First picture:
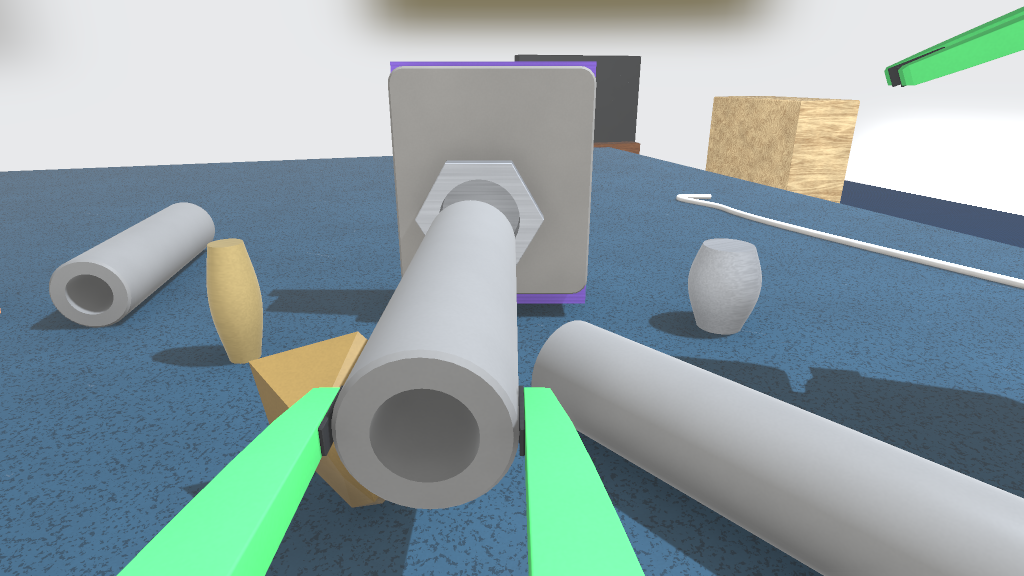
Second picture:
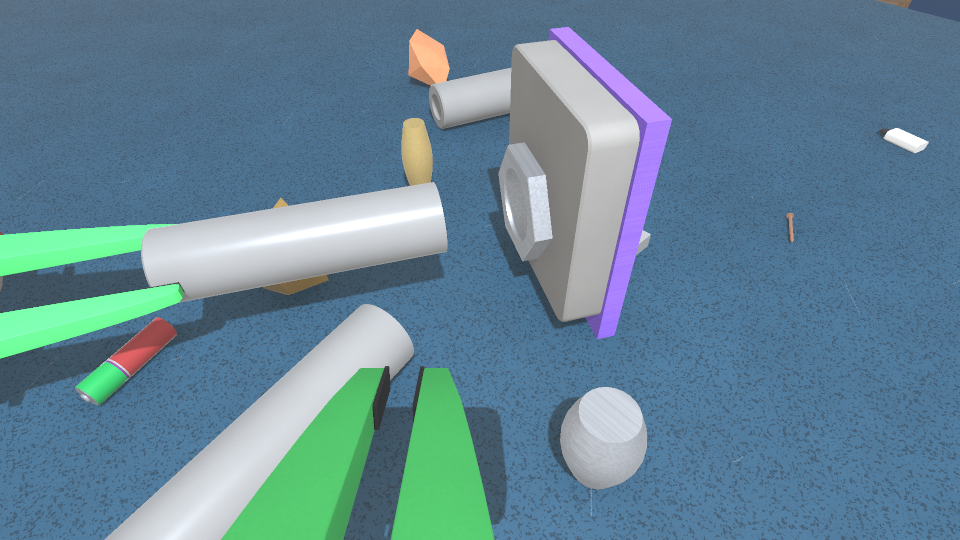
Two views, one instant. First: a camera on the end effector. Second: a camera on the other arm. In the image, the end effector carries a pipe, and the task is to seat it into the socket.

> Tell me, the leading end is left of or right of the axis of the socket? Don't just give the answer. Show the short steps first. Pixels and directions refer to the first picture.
Leading end at [471, 243], socket at [479, 220]
Gap along the axis ≈ 42.1 mm
Pushed straight in, it lands at [477, 220]
Its miss has a component of 2.2 px left
Scale that way ≈ 2.01 px/mm
Offset = 2.2 / 2.01 = 1.1 mm
=> left
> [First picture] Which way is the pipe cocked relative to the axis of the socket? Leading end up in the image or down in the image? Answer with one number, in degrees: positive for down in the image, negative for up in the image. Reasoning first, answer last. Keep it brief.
Leading end at [471, 243]
50 mm back along its center line: [461, 283]
If it were straight, that would be at [461, 283]
The difference has a component of 0.1 px up in the image
At about 2.72 px/mm, that's 0.1 / 2.72 = 0.0 mm
Its rear end leans asin(0.0 / 50) = 0° that way
=> 0
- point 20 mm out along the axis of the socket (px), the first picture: [477, 230]
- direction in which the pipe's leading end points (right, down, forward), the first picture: [0.00, -0.34, 0.94]
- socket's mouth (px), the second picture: [515, 204]
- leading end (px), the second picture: [439, 217]
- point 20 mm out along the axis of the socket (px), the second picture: [479, 211]
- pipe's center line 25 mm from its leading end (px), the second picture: [392, 225]
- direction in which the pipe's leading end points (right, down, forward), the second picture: [0.97, -0.19, 0.18]
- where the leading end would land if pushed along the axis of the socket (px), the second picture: [514, 204]
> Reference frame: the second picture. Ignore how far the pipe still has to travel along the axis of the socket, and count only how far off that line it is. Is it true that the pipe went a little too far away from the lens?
Yes
